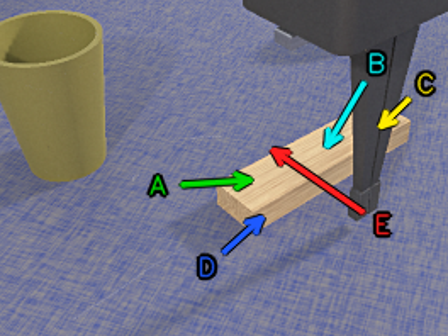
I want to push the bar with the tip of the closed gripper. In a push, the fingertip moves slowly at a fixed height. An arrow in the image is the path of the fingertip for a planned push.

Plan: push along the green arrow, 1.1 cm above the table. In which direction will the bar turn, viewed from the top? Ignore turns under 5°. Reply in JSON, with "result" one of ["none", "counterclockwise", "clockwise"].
{"result": "counterclockwise"}
